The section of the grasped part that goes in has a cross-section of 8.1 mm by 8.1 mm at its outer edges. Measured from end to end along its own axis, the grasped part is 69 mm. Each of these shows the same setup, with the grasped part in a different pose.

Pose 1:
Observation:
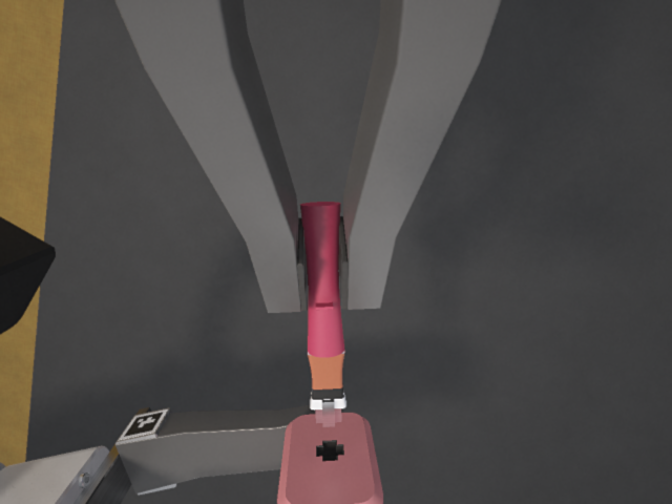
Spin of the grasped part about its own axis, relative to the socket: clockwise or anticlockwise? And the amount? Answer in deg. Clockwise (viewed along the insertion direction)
0.0°
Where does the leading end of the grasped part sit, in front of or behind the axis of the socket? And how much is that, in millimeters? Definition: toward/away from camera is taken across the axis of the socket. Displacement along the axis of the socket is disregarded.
0.0 mm
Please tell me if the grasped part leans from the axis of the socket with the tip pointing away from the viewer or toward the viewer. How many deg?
0.0°
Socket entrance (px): (329, 450)

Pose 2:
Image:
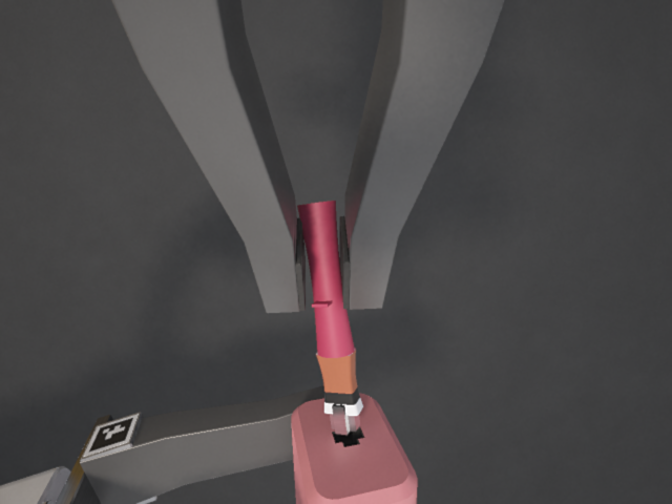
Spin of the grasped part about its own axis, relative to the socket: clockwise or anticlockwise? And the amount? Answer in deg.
Clockwise, 34.6°
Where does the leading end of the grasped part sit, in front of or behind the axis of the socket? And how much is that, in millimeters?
Behind, 1.4 mm
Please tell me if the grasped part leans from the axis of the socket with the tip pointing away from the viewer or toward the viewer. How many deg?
Toward, 8.9°
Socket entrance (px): (348, 434)
